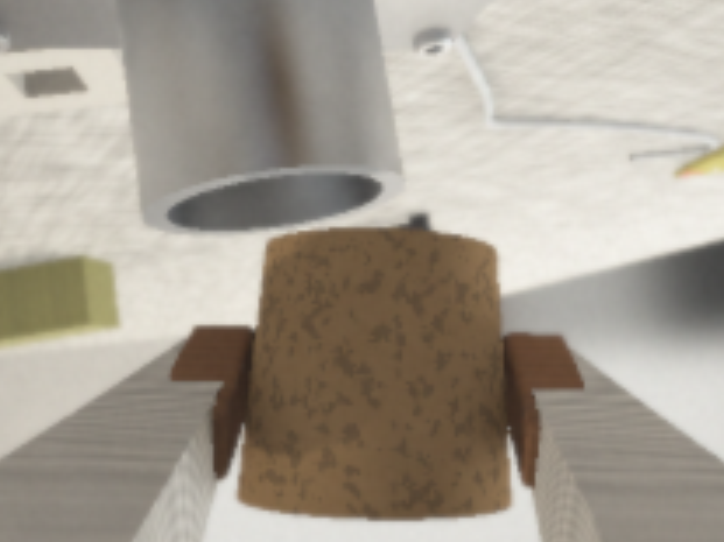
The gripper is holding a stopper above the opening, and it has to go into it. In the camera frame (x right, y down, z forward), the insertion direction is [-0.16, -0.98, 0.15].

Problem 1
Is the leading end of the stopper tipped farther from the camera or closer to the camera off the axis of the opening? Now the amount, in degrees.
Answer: Farther, 1°
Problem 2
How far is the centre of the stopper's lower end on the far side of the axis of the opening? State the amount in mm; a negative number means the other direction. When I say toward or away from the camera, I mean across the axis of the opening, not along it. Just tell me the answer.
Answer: -12
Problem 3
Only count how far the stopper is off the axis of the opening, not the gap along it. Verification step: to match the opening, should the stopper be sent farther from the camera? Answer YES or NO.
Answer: YES
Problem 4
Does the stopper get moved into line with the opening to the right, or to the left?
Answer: left
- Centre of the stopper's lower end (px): (381, 251)
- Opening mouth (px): (277, 205)
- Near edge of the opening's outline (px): (266, 177)
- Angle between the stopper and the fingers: 59°
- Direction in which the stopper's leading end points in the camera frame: [0.02, -0.98, 0.17]
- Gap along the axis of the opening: 10 mm
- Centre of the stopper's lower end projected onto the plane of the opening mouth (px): (367, 167)
